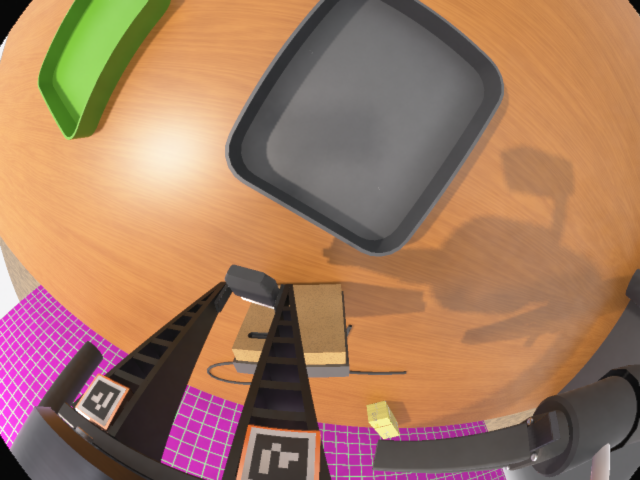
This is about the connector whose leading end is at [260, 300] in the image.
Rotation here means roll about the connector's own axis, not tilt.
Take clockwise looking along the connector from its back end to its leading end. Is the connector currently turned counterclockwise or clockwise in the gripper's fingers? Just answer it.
clockwise
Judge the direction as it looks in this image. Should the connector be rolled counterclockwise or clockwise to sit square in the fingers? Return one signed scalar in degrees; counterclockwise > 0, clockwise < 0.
15
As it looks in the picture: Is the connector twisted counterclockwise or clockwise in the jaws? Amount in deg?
15 degrees clockwise
